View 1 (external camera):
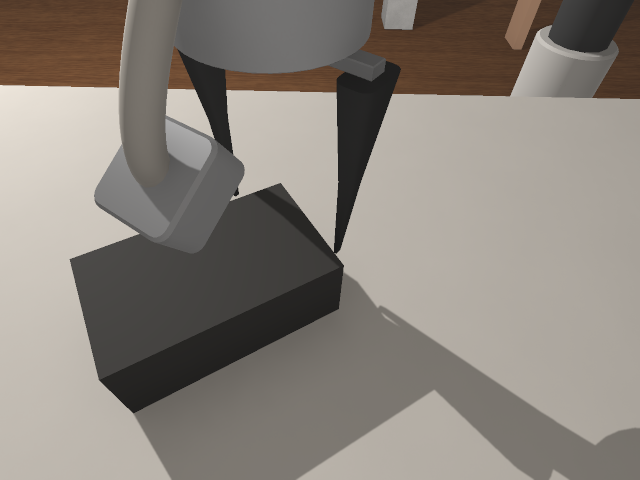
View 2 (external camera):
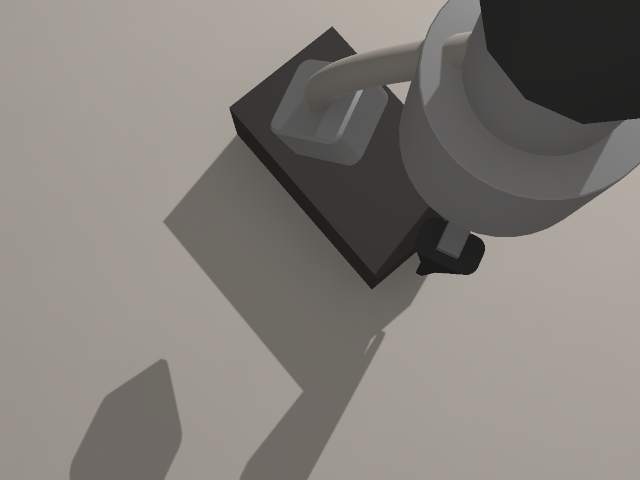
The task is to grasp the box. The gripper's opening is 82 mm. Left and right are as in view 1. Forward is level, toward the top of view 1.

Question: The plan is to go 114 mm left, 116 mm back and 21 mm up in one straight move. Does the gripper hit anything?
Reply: Yes
